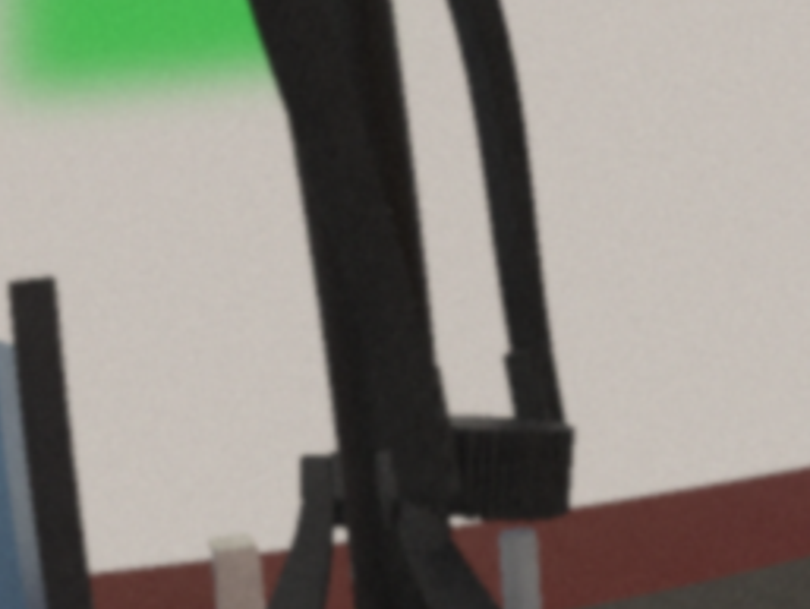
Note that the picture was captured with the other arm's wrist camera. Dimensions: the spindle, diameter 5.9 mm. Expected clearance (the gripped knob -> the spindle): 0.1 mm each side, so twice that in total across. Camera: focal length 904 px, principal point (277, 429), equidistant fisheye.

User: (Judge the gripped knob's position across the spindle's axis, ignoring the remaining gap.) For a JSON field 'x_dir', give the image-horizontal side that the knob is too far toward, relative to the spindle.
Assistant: left

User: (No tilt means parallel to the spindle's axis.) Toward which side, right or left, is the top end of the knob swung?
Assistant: right

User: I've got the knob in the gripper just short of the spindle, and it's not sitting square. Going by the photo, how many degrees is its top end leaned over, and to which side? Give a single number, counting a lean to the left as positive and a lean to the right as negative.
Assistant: -8°

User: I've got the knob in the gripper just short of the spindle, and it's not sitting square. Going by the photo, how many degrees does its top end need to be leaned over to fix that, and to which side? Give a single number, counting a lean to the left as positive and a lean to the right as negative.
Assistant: 8°
